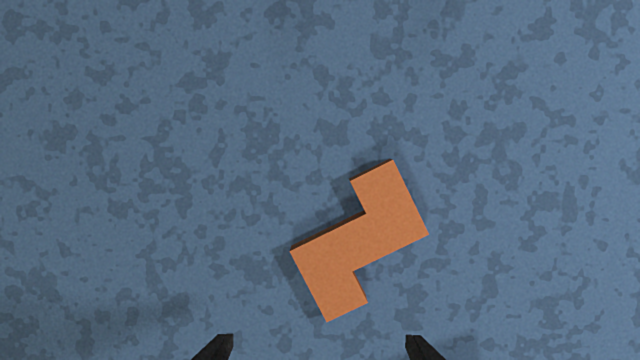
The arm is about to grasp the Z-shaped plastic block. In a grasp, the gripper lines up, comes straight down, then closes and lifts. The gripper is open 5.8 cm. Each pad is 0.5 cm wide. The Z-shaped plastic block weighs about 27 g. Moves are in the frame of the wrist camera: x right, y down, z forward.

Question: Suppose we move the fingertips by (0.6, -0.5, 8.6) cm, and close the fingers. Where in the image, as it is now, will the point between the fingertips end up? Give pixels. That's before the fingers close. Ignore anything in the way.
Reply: (329, 270)

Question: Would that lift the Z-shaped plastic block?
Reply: Yes
